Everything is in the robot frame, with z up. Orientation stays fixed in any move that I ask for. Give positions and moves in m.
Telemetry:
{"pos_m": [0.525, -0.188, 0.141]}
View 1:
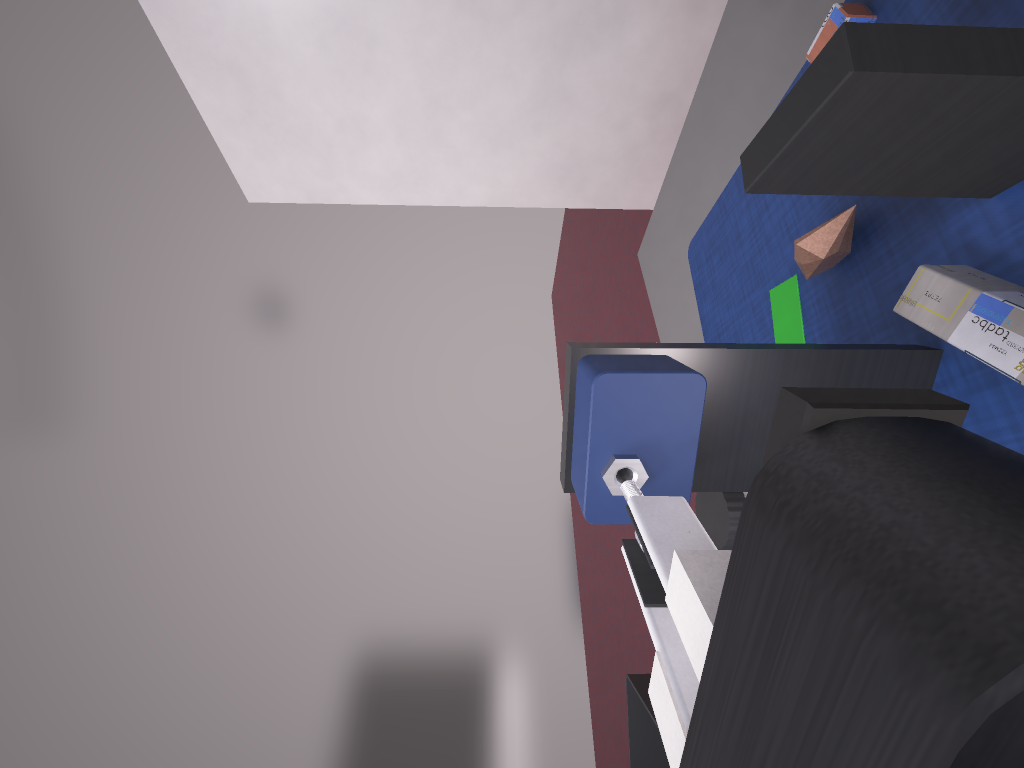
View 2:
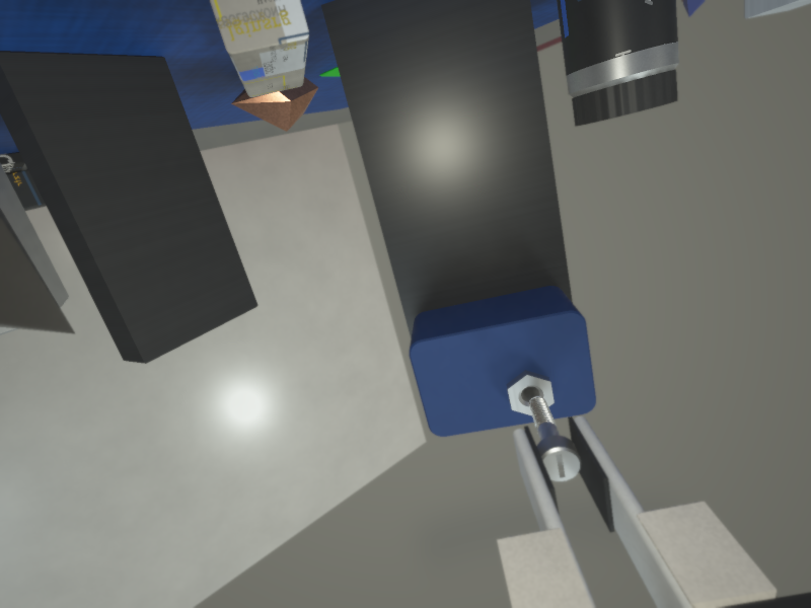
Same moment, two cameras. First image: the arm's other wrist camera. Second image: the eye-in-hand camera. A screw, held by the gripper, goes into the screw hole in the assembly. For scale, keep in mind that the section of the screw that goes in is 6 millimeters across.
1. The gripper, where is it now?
[0.525, -0.188, 0.141]
